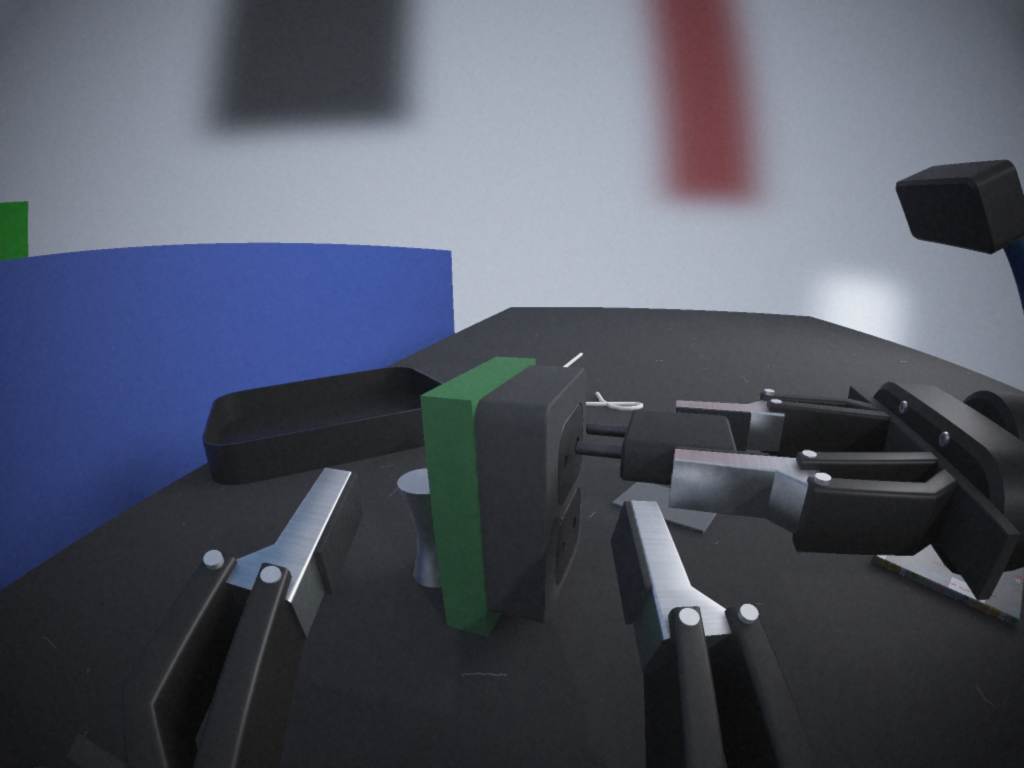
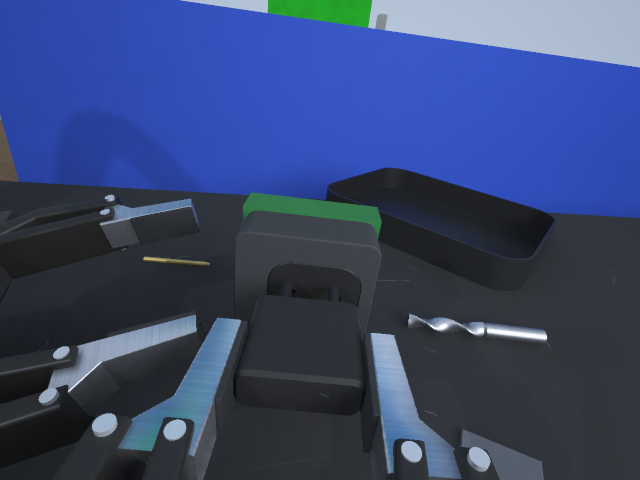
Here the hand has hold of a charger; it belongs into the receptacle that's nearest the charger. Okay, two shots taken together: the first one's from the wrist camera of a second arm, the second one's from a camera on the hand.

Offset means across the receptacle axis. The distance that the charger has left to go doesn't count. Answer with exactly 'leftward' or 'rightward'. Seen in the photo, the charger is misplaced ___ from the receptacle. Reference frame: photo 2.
leftward

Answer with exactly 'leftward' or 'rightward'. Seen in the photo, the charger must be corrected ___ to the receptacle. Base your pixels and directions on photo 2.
rightward

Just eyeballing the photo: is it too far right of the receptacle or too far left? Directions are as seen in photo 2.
It's too far left.

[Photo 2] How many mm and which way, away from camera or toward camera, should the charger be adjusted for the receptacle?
7.2 mm away from the camera.
